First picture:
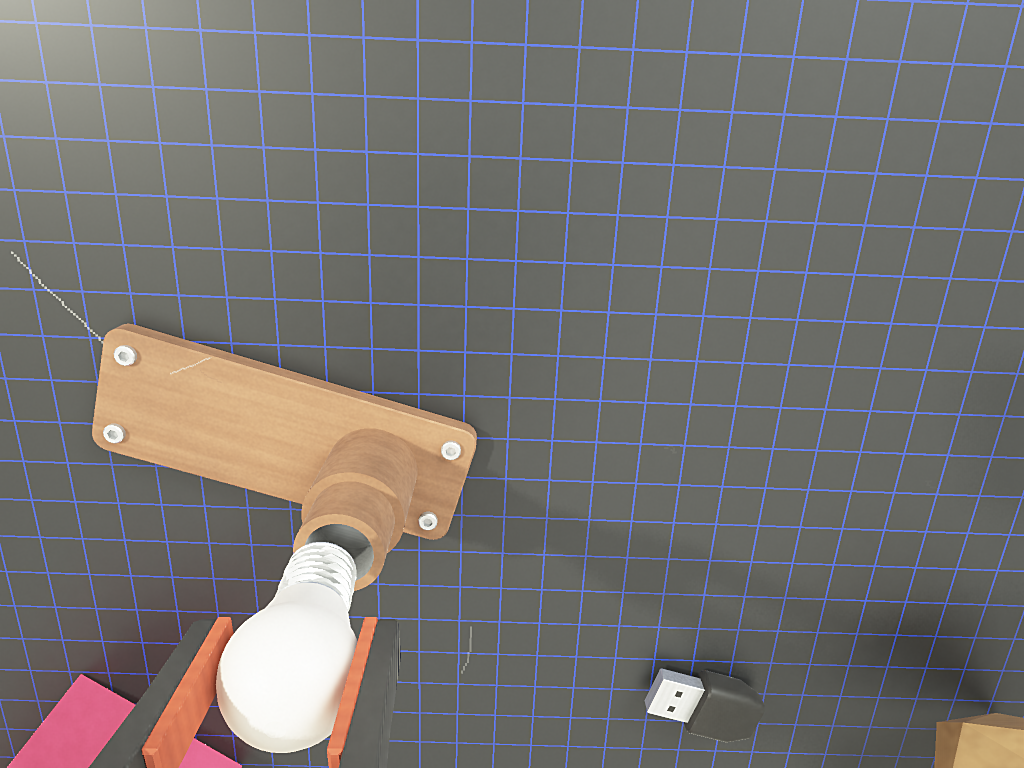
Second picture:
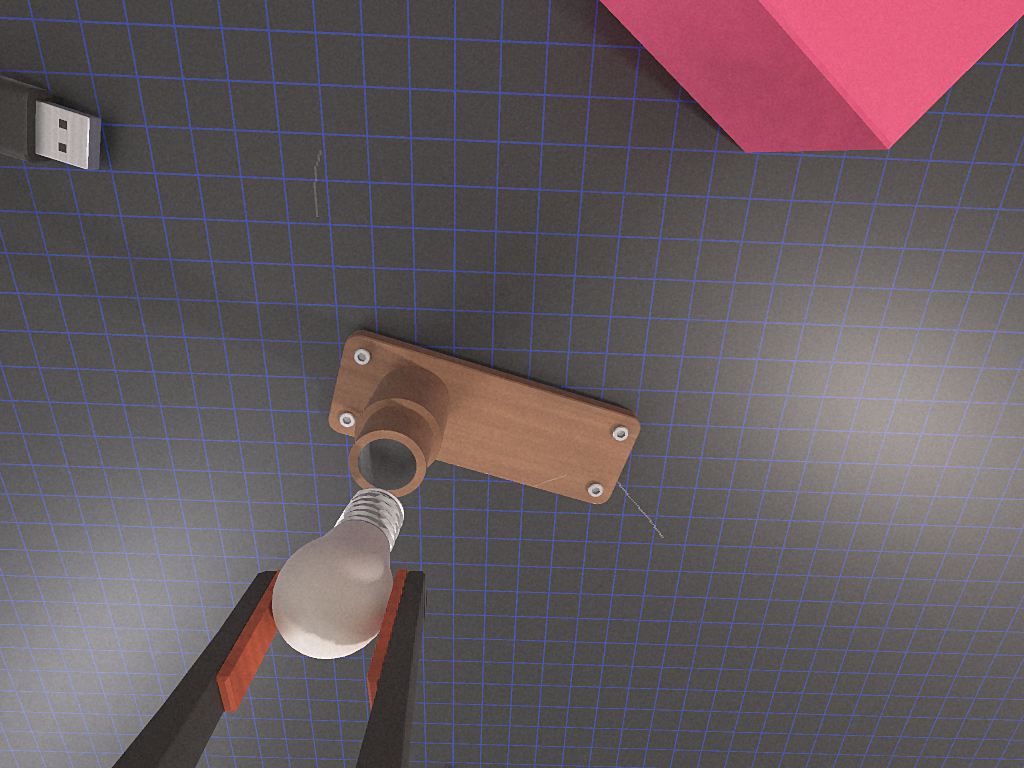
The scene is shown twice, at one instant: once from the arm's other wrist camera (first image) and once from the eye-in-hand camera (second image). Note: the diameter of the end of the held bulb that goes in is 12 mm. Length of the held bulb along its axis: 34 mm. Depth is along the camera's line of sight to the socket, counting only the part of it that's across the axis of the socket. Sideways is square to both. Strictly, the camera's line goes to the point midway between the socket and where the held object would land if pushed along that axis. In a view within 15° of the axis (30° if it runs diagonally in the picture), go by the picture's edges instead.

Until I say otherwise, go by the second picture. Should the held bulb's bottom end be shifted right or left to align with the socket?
Left
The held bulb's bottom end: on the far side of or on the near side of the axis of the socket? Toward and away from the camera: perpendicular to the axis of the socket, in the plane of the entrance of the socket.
Far side
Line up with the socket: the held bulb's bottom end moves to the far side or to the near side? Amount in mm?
4 mm to the near side
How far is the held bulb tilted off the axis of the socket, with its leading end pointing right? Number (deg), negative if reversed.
4
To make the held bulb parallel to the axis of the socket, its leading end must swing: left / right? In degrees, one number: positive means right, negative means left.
-4
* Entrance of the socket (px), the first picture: (338, 554)
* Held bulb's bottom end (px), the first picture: (322, 569)
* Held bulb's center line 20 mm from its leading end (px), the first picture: (298, 650)
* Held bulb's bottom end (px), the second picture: (377, 510)
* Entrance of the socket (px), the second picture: (387, 464)
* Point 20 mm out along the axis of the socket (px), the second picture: (365, 517)
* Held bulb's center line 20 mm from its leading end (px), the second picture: (344, 575)
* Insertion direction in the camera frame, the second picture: [0.00, -0.37, 0.93]
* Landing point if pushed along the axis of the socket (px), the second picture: (388, 481)
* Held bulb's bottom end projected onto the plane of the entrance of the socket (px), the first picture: (337, 534)
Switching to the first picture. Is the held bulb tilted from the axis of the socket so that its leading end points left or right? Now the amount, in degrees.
4° left
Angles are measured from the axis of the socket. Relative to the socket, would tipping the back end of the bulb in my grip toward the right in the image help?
No
